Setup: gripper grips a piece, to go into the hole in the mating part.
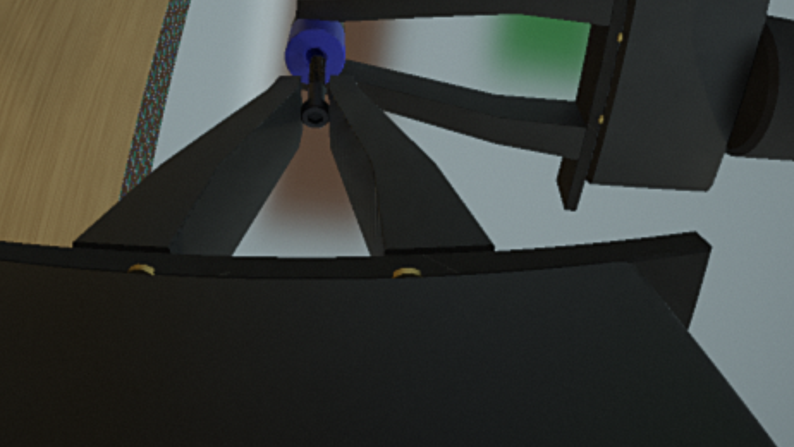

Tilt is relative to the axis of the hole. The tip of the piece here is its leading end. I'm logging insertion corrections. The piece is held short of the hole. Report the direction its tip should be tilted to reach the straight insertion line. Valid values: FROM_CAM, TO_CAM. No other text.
FROM_CAM
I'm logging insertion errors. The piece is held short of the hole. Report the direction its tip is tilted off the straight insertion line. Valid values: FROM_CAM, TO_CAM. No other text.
TO_CAM
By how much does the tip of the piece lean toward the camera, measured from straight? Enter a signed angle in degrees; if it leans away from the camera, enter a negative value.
10°
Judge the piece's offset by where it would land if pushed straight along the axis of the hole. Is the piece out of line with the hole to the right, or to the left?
right
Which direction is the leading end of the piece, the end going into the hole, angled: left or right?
left
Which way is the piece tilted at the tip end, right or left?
Left
